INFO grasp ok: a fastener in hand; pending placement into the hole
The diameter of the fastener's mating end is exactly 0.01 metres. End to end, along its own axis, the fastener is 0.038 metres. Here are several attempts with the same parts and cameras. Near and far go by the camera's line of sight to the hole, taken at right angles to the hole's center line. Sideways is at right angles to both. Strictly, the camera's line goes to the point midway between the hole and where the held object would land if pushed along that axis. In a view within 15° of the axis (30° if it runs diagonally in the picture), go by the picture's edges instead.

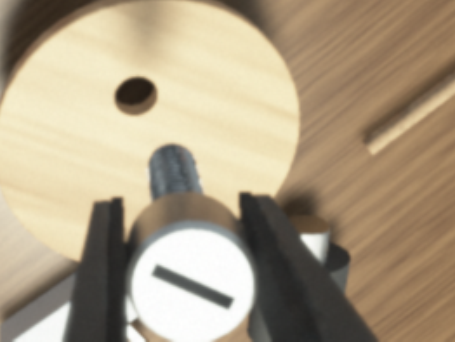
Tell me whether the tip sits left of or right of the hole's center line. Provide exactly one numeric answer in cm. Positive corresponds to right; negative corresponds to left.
+0.25

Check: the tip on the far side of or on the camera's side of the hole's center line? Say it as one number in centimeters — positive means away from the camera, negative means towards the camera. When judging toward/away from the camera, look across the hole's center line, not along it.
+0.28
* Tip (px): (171, 165)
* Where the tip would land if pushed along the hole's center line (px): (149, 102)

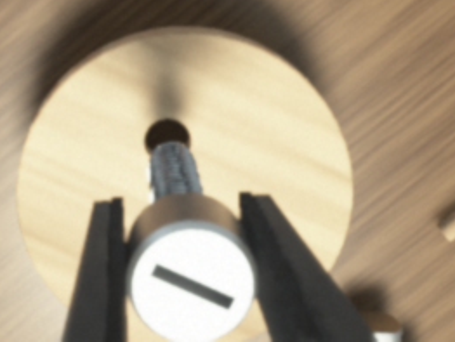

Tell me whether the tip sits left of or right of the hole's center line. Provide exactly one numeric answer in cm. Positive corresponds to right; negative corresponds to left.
0.00

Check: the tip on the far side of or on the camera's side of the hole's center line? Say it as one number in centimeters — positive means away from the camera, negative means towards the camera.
0.00
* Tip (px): (171, 165)
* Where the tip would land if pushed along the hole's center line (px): (167, 141)

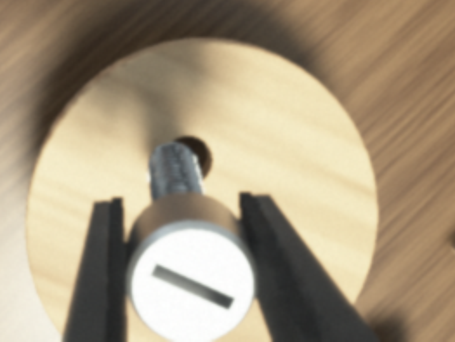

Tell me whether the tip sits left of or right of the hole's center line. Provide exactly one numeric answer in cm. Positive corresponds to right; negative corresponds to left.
-0.32

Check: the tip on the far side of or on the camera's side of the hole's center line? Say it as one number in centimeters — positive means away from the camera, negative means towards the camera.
-0.18
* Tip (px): (171, 165)
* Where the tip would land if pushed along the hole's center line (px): (169, 161)

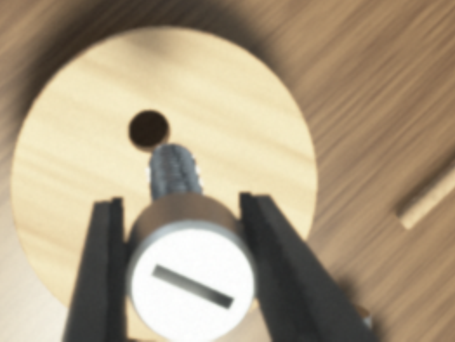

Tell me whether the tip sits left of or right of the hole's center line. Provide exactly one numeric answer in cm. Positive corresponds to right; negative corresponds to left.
+0.13
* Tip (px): (171, 165)
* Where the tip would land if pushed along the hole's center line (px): (155, 130)

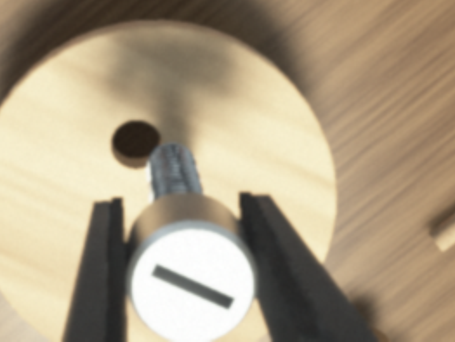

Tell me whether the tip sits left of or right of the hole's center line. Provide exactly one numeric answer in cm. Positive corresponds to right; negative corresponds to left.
+0.64

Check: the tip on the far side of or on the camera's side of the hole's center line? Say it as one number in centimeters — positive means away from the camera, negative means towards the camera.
+0.50
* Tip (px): (171, 165)
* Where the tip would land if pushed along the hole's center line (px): (171, 164)

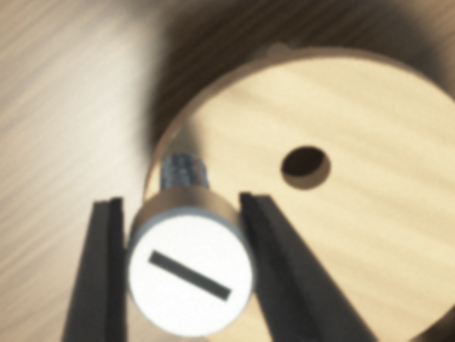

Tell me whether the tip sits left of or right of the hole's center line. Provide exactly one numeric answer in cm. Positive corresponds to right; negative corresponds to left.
-2.35
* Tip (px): (183, 175)
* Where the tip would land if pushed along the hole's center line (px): (183, 171)

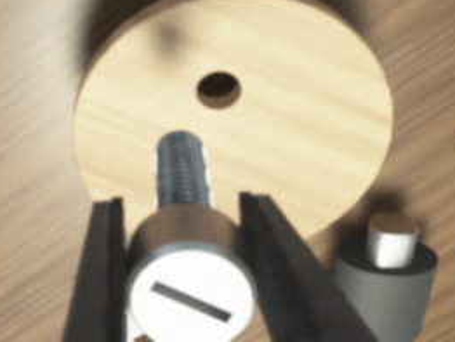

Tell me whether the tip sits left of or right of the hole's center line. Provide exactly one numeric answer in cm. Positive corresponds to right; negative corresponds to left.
-1.02
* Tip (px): (180, 150)
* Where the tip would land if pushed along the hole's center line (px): (172, 95)

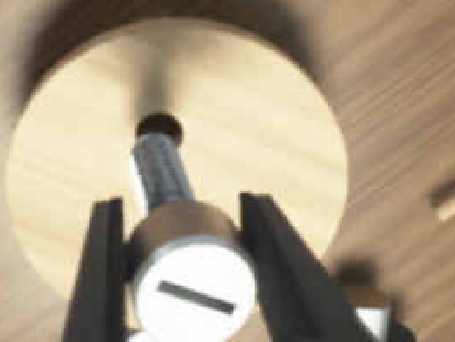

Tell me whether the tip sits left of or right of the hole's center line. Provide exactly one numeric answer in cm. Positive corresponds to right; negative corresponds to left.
-0.17
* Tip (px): (153, 155)
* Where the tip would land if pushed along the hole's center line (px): (151, 135)
